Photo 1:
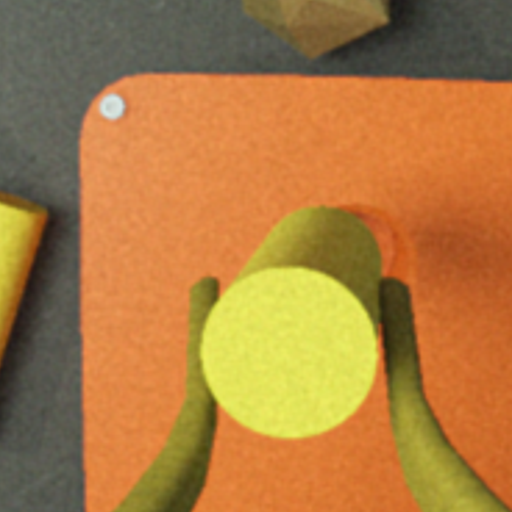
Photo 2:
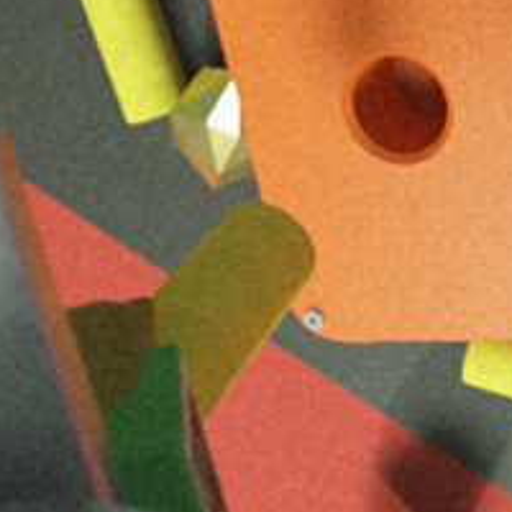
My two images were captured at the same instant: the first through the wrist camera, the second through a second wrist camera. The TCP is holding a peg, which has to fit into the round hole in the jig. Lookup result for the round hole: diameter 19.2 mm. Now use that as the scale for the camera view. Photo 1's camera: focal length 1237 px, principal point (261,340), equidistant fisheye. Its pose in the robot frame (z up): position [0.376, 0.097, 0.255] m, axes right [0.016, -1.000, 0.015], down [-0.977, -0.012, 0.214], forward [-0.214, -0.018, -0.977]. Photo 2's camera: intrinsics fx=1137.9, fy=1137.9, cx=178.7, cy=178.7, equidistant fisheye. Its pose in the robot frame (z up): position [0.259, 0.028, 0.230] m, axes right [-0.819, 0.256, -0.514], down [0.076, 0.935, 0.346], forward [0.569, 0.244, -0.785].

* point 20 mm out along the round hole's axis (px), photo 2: (354,142)
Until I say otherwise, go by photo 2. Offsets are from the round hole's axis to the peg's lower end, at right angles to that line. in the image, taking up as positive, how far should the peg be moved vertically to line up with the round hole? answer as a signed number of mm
+10.5 mm
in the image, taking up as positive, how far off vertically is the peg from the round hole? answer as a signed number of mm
-10.5 mm
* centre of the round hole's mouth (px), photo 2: (396,108)
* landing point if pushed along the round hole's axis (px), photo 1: (305,226)
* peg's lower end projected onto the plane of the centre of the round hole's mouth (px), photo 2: (372,156)
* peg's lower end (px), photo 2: (267,249)
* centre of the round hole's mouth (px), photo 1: (355,267)
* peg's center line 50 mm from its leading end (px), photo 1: (291,345)
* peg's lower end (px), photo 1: (321,265)
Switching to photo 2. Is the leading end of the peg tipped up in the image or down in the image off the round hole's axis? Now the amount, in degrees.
up, 7°
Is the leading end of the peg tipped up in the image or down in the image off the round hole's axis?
up
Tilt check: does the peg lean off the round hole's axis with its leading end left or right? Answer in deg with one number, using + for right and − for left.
-2
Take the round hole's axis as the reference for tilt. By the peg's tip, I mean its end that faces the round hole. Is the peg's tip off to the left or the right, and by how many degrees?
The left, 2°
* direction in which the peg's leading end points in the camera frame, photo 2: [0.47, -0.46, 0.75]
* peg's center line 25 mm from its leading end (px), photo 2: (193,338)
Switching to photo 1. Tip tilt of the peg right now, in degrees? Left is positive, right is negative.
-7°
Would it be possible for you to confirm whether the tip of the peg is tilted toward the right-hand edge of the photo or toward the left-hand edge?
It is tilted toward the right-hand edge.
